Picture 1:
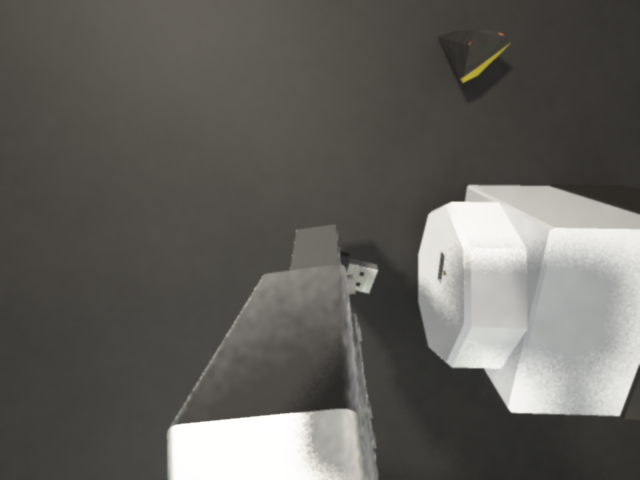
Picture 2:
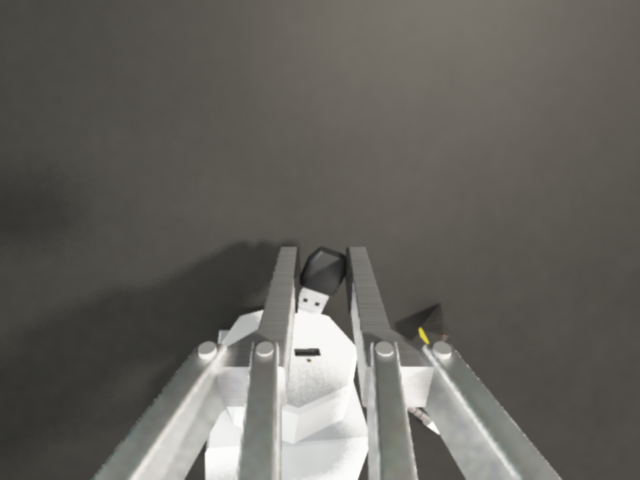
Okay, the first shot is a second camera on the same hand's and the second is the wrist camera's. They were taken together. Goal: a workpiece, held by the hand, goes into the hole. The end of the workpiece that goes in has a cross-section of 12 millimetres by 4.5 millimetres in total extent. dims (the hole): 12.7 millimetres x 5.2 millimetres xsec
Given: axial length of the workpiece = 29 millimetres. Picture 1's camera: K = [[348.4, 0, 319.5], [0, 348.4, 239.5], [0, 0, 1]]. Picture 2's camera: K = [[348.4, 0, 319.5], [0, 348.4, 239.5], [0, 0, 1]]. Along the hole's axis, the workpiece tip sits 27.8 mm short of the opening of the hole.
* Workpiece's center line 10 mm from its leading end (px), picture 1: [349, 273]
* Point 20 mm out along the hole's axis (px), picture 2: [313, 319]
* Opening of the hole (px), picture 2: [307, 352]
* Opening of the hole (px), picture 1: [441, 267]
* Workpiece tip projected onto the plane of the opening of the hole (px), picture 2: [298, 356]
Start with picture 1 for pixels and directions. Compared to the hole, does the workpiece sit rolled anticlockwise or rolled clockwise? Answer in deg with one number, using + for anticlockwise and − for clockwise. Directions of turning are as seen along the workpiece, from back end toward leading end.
-10
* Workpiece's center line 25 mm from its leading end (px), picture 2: [328, 262]
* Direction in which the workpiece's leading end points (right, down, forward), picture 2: [-0.38, 0.85, 0.38]
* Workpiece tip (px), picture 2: [306, 309]
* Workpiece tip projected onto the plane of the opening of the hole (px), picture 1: [441, 280]
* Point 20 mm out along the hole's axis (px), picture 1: [392, 266]
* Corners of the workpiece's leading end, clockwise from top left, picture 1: [377, 264], [378, 270], [369, 293], [368, 287]
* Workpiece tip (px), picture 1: [373, 279]
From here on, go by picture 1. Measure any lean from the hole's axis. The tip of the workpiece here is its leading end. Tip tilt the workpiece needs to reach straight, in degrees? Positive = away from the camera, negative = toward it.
-5°
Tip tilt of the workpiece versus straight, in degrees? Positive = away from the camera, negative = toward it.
+5°
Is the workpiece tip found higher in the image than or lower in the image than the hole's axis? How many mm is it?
Lower, 5 mm
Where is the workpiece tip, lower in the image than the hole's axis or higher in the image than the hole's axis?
Lower
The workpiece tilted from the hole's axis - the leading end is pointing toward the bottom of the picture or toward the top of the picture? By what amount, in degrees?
Down, 13°
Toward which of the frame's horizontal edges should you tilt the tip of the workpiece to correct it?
Toward the top edge
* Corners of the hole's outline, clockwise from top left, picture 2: [293, 348], [319, 348], [321, 356], [294, 356]
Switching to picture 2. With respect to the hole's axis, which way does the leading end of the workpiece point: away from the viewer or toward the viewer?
Toward
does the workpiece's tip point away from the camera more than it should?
no
